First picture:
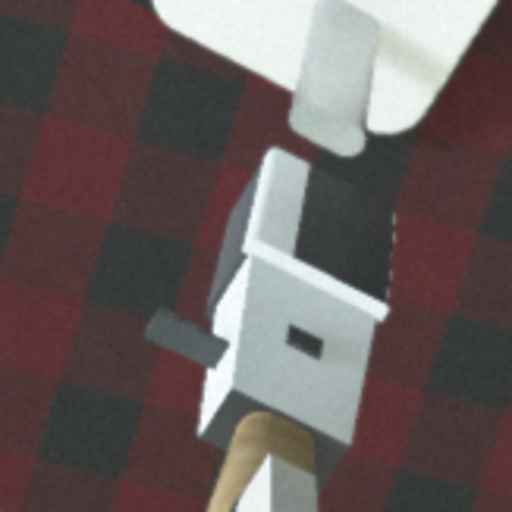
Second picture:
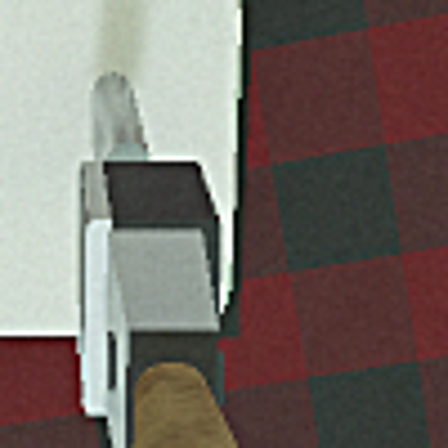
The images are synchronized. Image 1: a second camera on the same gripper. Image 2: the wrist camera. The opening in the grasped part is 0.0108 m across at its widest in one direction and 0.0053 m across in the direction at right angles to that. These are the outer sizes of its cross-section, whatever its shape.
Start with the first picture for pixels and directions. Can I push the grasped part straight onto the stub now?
Yes. It's lined up and straight, so guide it straight on.
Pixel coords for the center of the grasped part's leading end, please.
[313, 212]
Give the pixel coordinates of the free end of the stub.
[327, 129]
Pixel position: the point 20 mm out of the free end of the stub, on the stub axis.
[313, 213]
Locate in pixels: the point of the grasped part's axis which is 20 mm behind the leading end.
[296, 312]
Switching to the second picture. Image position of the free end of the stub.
[127, 192]
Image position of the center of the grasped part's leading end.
[138, 250]
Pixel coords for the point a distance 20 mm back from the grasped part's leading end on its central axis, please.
[152, 320]
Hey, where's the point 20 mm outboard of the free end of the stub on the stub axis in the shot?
[138, 250]
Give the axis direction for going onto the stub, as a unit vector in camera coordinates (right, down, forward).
[0.00, -0.38, 0.92]
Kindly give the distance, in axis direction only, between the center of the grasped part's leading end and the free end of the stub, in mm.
19.9
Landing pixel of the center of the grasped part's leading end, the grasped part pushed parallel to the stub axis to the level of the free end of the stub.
[127, 192]
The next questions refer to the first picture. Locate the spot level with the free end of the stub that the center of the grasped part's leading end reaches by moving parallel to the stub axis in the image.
[327, 129]
